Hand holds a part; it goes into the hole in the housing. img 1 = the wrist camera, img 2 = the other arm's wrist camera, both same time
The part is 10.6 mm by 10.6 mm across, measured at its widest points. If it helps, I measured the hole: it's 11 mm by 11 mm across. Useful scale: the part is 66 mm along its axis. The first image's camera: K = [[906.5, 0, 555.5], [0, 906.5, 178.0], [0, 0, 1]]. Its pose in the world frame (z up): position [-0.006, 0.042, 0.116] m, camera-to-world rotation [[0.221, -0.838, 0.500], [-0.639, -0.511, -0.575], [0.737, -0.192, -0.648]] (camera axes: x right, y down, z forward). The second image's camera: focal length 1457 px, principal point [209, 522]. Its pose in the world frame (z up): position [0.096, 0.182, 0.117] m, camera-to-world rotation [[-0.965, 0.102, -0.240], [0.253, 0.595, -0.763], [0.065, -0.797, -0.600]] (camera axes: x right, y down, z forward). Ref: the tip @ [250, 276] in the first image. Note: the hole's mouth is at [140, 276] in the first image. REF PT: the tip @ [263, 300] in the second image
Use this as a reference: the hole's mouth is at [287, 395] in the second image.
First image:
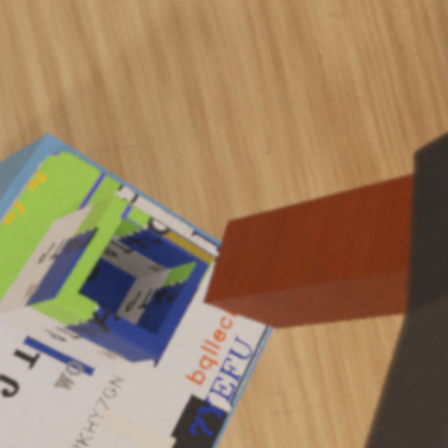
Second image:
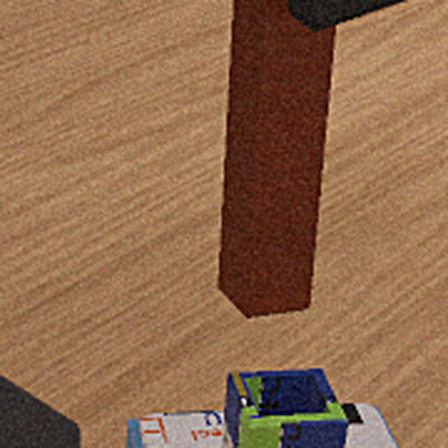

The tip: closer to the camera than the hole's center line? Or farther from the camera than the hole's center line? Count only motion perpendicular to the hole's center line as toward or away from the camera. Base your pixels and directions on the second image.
Farther

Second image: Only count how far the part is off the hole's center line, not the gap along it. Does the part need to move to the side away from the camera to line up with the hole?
No

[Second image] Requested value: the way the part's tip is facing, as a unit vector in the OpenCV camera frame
[-0.05, 0.83, 0.56]

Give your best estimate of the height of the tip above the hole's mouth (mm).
12.0 mm

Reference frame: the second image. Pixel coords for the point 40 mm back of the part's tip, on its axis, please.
[282, 32]

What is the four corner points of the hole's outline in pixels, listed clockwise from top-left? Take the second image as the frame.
[244, 378], [312, 374], [331, 413], [259, 416]

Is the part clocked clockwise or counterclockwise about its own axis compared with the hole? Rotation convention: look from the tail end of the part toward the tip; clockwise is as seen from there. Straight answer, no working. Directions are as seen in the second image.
Counterclockwise

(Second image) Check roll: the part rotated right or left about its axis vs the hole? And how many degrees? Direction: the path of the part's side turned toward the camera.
Right, 11°

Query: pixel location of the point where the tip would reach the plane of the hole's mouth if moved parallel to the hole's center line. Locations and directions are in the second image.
[256, 369]

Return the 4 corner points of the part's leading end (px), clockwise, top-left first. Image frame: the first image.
[228, 226], [291, 253], [272, 324], [204, 300]

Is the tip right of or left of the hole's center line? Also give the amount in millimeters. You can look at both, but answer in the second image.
Left, 5.1 mm

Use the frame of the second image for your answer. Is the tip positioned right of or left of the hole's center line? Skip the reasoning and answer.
Left

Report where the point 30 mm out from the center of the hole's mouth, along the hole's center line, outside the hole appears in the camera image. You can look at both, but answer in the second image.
[307, 213]

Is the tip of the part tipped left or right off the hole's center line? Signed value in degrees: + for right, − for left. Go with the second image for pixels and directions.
1

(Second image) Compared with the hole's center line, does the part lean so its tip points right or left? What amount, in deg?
Right, 1°

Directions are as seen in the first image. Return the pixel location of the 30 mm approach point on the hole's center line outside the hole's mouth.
[264, 241]

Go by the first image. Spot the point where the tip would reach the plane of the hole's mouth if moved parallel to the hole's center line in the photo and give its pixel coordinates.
[203, 287]

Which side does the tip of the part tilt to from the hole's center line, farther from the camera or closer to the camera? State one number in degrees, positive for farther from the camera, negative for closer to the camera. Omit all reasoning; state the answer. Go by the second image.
-3

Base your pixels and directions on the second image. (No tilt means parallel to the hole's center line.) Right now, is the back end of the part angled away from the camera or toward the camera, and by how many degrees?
Away from the camera, 3 degrees

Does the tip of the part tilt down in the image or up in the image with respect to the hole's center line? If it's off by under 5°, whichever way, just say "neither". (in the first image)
neither
